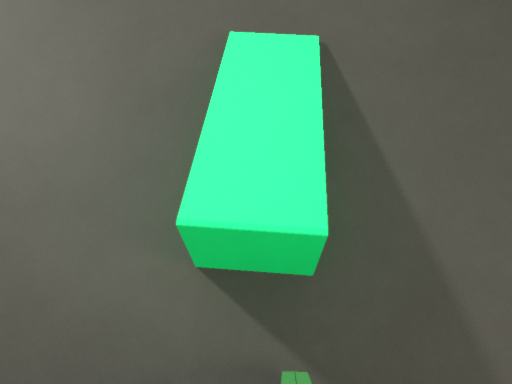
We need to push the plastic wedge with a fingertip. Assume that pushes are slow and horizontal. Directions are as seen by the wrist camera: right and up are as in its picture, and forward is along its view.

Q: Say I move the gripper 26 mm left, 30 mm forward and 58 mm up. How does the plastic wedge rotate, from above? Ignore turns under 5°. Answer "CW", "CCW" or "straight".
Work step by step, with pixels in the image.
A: The push goes from (294, 379) to (219, 198).
In the image, it goes mostly up.
The center of mass is at (262, 154). Projected to the push's height, it's at (262, 166).
The push's line passes left of the center of mass.
Pushing up, left of the center of mass, turns it clockwise.
Answer: CW

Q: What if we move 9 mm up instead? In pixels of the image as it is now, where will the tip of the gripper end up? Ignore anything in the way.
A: (294, 352)
